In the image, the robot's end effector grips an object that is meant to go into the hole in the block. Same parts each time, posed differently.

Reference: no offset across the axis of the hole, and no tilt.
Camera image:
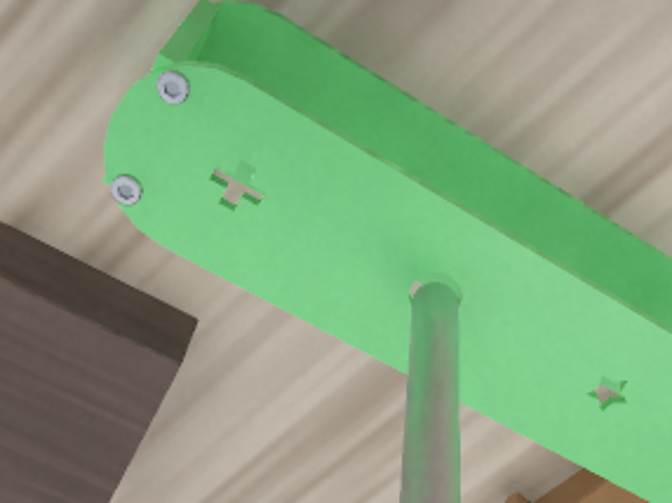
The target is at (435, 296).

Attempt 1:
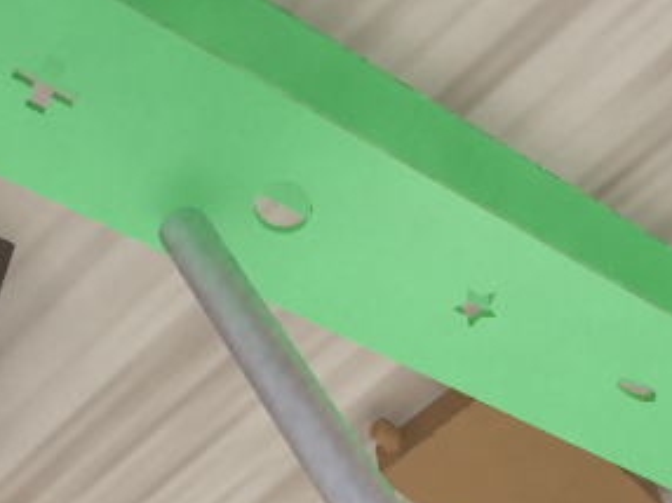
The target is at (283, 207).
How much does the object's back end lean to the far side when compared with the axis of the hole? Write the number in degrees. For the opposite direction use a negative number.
9
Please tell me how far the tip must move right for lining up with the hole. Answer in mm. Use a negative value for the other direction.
12.7
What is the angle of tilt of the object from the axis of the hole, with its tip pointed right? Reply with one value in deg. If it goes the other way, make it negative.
-24
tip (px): (183, 229)
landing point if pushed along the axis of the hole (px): (185, 212)

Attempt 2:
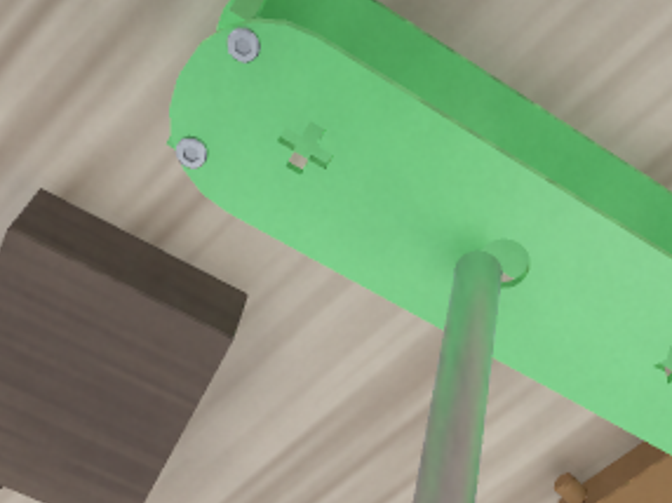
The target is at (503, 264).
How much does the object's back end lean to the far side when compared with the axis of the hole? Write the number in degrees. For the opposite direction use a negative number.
5
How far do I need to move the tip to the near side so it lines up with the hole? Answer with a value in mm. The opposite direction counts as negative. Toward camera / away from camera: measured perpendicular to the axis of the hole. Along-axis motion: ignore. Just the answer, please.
0.0
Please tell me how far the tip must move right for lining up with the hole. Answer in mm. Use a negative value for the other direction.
3.6
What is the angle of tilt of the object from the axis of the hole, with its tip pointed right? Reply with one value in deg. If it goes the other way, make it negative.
6
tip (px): (478, 271)
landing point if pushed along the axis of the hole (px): (478, 266)

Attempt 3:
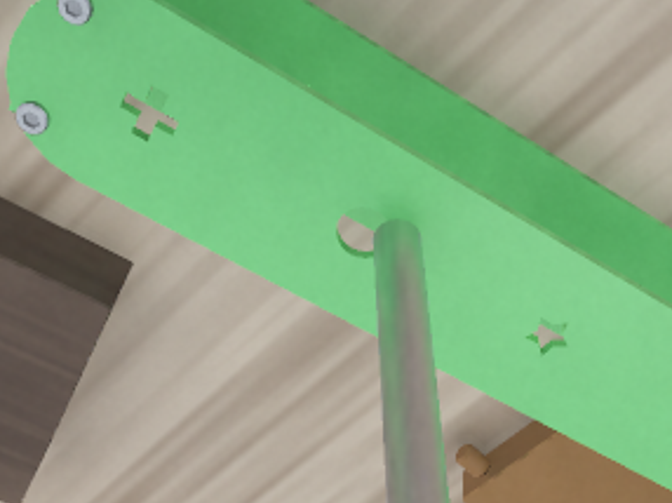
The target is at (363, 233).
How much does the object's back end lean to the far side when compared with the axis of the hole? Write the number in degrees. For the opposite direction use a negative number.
7
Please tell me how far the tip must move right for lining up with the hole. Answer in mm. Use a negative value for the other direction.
-4.8
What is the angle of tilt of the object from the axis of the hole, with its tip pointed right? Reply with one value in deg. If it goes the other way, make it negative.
-6
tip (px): (397, 240)
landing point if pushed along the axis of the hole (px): (397, 233)

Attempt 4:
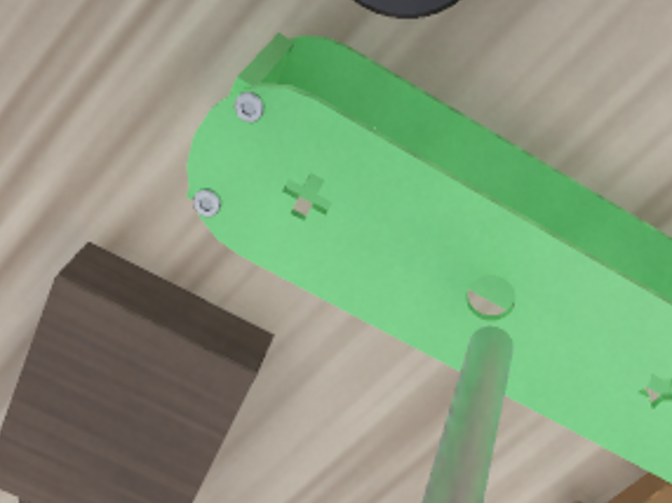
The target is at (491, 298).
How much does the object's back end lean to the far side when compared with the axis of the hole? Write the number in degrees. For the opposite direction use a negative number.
-3
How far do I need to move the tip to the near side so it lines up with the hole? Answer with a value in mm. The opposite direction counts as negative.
2.5
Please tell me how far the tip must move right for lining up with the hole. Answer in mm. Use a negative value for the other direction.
-0.5
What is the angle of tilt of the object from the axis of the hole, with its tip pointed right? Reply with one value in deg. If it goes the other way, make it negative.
4
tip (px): (491, 347)
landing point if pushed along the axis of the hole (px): (493, 313)

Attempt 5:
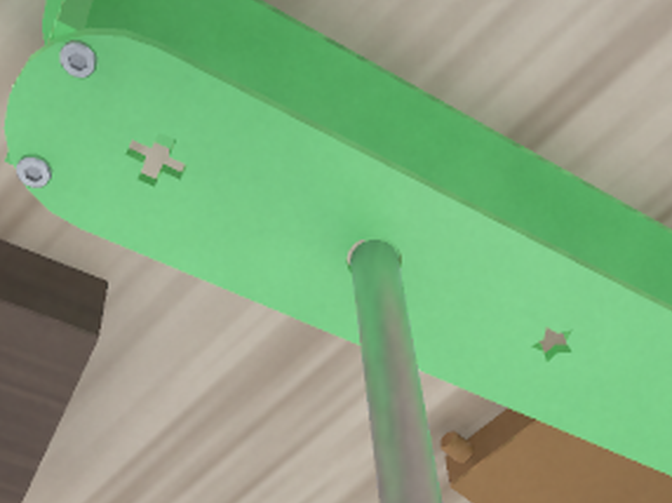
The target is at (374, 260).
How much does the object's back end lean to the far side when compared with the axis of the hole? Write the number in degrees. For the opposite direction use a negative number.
0
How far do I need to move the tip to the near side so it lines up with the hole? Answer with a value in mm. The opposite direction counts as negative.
-0.1
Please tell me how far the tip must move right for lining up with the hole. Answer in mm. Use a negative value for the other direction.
0.0
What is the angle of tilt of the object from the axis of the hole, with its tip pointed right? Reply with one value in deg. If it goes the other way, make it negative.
0
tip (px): (374, 260)
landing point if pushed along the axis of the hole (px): (374, 260)

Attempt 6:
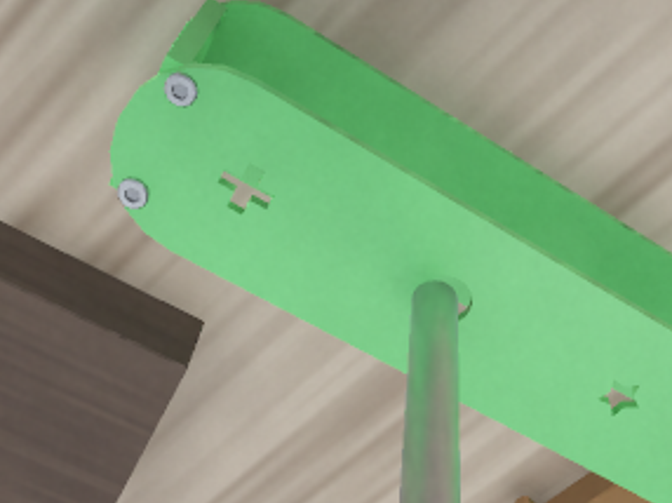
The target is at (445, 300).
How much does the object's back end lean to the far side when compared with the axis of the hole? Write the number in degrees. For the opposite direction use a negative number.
0
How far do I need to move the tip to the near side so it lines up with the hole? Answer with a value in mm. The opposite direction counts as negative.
0.1
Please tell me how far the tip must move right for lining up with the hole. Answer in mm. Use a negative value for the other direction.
1.6
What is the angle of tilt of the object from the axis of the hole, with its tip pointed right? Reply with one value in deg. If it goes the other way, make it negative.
0
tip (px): (434, 301)
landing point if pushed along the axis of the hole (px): (434, 300)

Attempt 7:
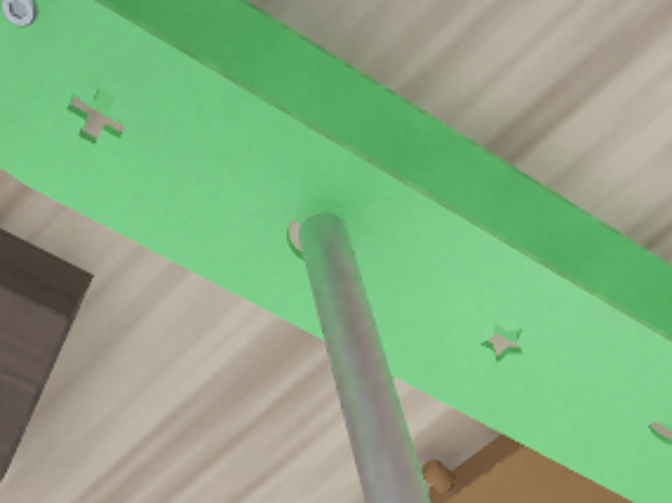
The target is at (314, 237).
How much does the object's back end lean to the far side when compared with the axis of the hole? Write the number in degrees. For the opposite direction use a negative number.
7
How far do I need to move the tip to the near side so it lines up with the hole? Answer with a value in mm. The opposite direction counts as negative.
-2.2
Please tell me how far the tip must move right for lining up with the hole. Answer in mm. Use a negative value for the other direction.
-1.0
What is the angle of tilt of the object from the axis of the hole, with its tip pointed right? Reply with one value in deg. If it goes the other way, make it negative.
-17
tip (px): (322, 234)
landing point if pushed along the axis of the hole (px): (324, 225)
